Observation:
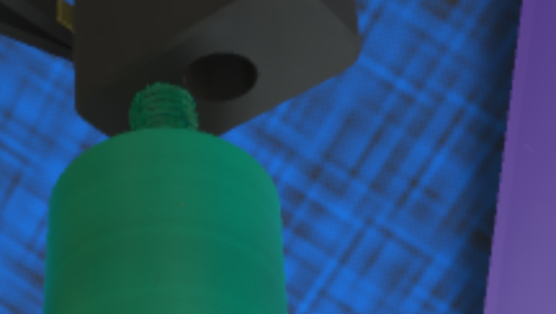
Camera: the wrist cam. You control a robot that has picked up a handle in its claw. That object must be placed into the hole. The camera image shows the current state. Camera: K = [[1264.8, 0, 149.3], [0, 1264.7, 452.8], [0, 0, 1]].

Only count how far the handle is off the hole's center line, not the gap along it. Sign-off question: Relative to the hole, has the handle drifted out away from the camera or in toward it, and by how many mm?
Out away from the camera, 4.6 mm

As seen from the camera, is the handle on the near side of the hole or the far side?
far

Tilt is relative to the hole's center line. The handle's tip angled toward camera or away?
away

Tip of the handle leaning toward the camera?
No

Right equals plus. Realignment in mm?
8.6 mm

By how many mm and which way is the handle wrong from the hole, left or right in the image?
8.6 mm left
